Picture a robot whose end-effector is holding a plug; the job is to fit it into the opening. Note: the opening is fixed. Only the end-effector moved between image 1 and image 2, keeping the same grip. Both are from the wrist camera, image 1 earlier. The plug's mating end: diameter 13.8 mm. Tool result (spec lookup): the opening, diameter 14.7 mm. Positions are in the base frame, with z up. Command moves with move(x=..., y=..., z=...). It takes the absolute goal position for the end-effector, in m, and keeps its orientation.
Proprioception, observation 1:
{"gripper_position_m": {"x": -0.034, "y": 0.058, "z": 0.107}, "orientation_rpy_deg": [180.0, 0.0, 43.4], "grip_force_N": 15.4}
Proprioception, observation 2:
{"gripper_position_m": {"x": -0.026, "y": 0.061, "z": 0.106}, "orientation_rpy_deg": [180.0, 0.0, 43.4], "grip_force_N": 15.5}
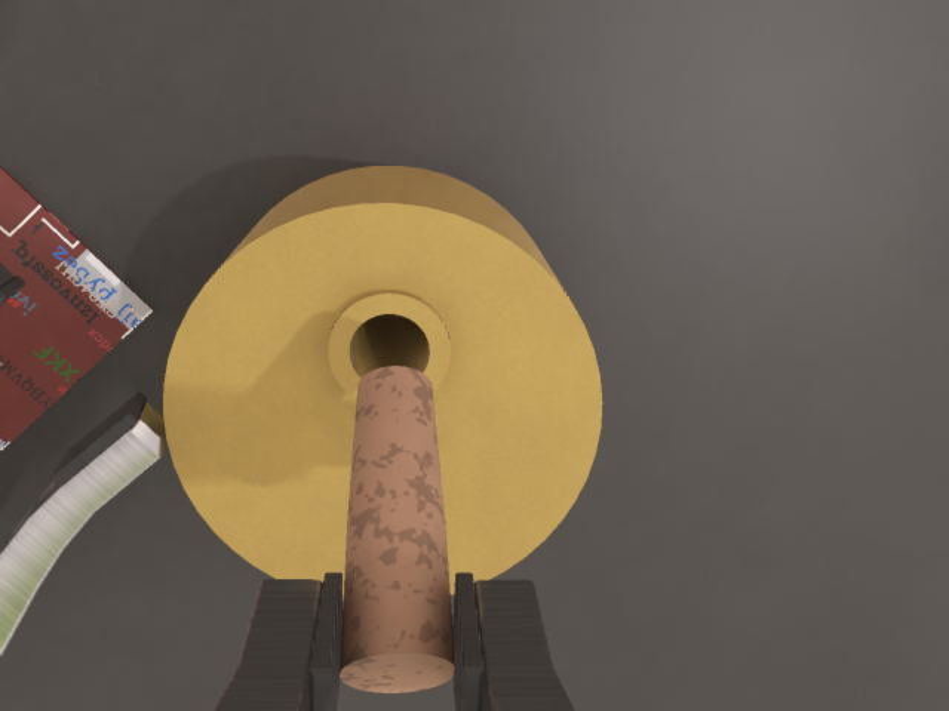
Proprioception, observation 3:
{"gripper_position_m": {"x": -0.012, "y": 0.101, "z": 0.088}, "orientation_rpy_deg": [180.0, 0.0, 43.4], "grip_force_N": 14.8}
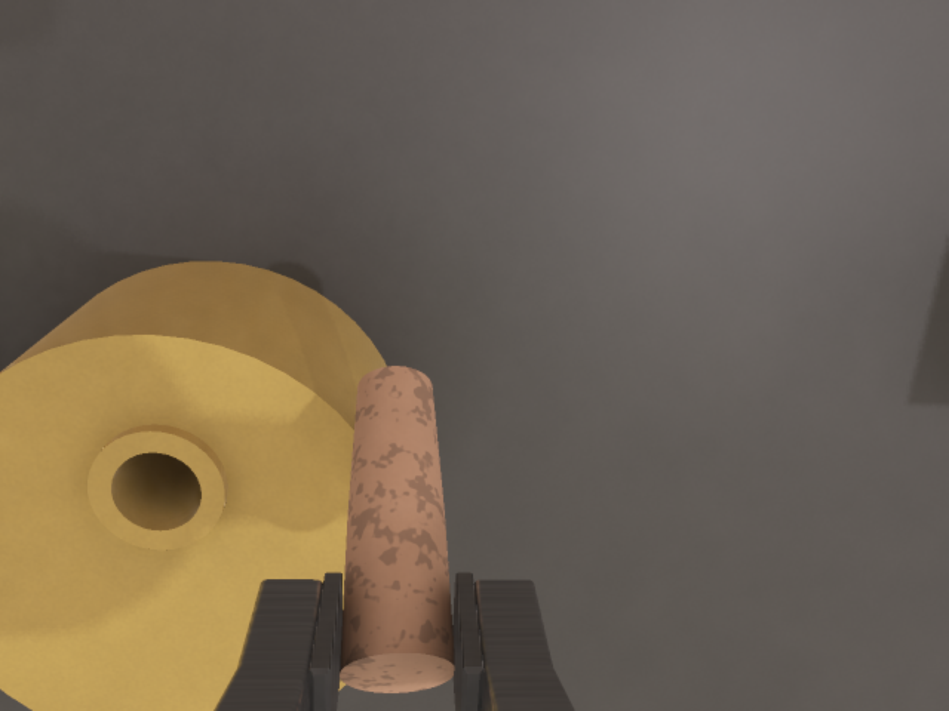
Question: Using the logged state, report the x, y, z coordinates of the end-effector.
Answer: {"x": -0.012, "y": 0.101, "z": 0.088}
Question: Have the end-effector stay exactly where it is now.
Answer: move(x=-0.012, y=0.101, z=0.088)
